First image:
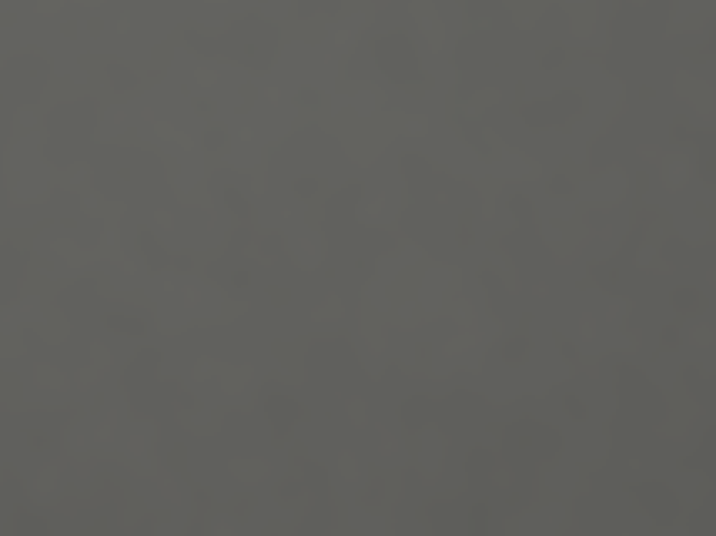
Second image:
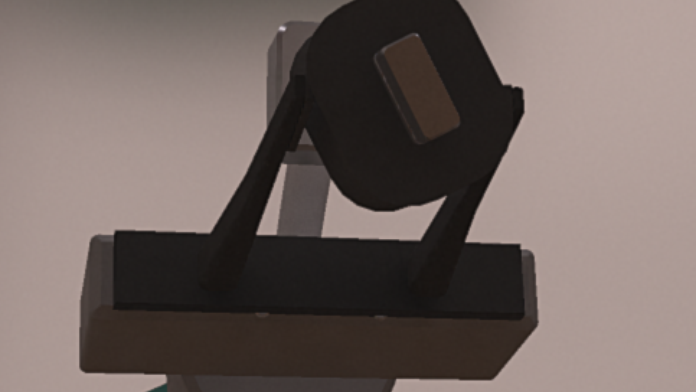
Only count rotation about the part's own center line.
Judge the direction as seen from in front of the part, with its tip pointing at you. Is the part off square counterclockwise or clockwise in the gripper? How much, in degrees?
29° counterclockwise

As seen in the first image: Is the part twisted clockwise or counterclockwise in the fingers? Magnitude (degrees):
29° clockwise
